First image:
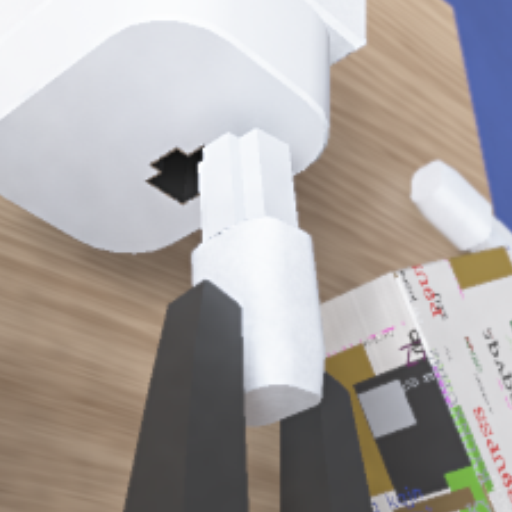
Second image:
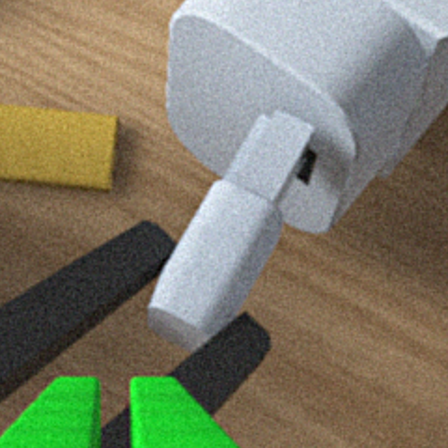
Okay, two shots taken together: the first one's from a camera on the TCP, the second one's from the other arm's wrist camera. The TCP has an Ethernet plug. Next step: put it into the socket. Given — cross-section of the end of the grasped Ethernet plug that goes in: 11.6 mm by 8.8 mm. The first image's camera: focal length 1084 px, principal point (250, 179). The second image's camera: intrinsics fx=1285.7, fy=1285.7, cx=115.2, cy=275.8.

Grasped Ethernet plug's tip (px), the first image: (242, 153)
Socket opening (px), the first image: (192, 175)
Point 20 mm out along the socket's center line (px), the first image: (179, 287)
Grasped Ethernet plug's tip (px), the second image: (291, 134)
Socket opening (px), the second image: (294, 157)
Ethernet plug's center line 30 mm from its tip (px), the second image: (202, 289)
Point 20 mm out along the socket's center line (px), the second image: (221, 243)
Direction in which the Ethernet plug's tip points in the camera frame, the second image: [0.49, -0.82, 0.31]
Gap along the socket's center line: 0.2 cm
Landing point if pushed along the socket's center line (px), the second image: (299, 124)
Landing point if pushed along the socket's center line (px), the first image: (243, 141)
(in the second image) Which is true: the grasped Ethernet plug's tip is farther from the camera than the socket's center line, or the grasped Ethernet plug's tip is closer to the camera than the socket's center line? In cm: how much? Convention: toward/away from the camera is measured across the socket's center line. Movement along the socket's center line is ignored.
Closer, 1.1 cm
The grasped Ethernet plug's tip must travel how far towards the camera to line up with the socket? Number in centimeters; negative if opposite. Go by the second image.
-1.1
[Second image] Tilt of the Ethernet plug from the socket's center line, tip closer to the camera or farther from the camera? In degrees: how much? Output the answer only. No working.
Farther, 3°
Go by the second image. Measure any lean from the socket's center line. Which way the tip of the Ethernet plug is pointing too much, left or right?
It points too much to the left.
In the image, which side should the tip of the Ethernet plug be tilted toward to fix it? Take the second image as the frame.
Right
